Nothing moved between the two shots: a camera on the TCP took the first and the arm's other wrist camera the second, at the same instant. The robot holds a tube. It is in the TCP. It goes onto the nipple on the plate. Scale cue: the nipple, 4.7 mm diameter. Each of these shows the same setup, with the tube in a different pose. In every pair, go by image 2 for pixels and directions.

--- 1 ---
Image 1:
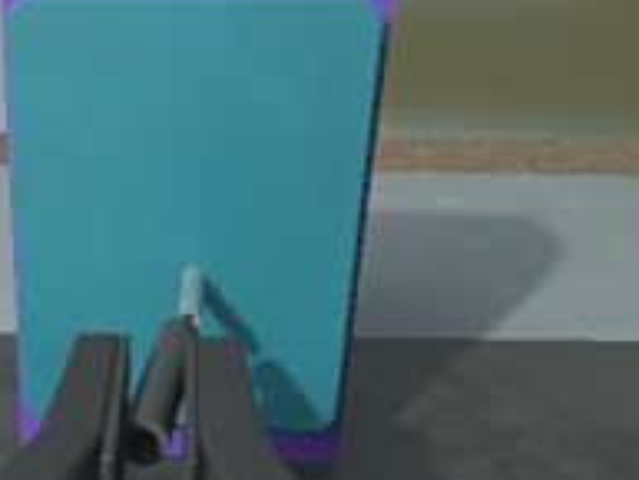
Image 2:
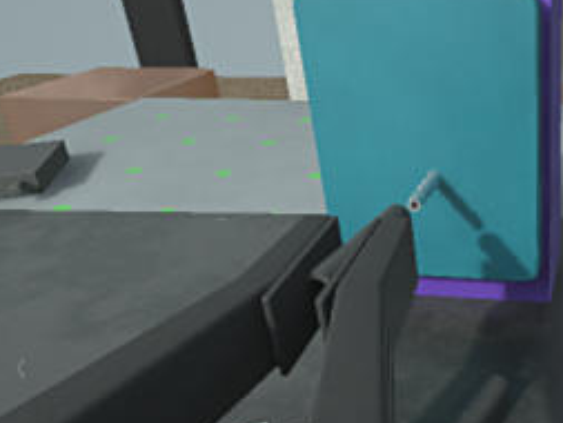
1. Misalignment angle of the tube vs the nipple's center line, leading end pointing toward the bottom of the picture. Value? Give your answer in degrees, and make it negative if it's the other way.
3
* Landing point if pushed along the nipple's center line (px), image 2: (407, 204)

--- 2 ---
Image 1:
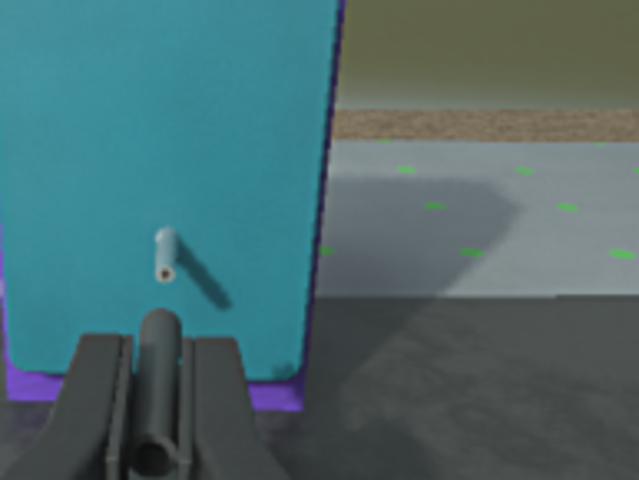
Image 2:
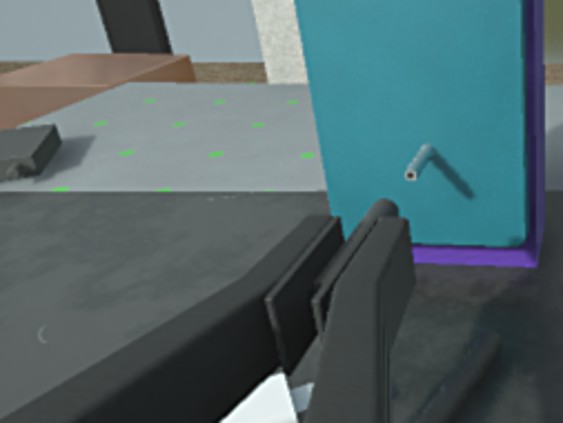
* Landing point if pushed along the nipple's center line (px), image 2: (410, 175)
